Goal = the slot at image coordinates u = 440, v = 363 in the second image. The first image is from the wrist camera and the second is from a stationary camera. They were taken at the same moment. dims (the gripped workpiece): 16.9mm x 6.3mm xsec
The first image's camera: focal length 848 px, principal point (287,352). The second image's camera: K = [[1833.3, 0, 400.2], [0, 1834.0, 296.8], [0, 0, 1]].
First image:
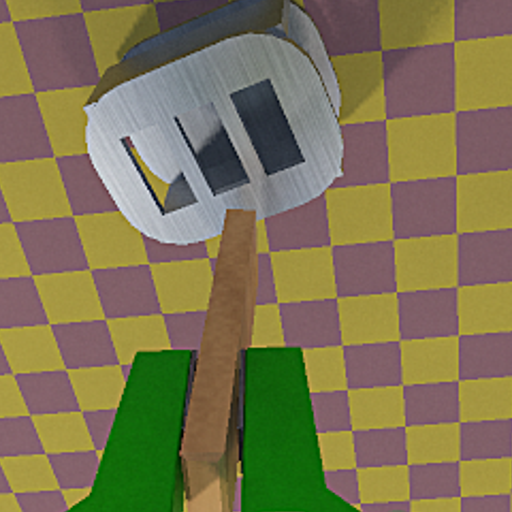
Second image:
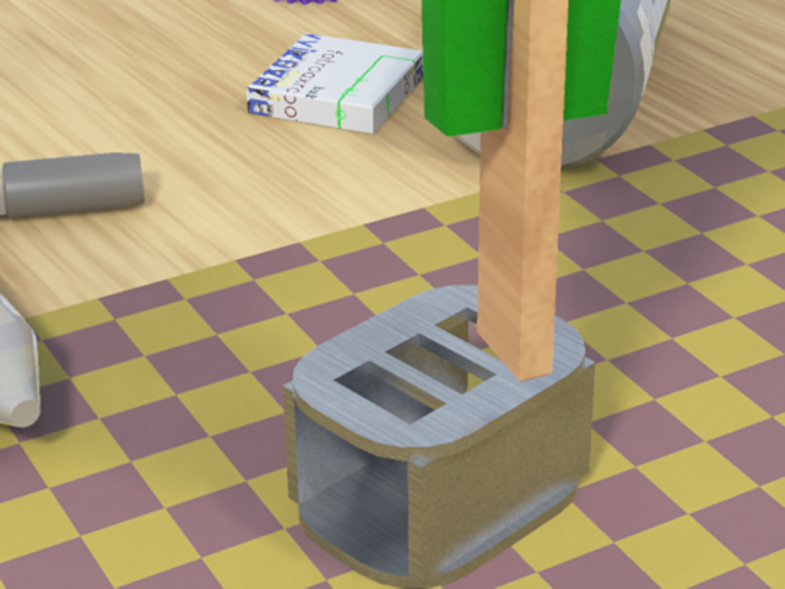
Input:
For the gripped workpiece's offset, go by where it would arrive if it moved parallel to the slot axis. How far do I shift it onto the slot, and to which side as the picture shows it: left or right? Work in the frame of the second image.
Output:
13 mm to the left
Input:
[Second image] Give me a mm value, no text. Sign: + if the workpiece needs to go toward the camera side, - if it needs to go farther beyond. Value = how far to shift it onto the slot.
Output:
-13
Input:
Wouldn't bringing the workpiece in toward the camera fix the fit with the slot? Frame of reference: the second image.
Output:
No
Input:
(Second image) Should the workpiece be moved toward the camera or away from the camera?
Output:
away from the camera
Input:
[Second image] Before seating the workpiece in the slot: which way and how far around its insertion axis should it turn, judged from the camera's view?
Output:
counterclockwise 22°
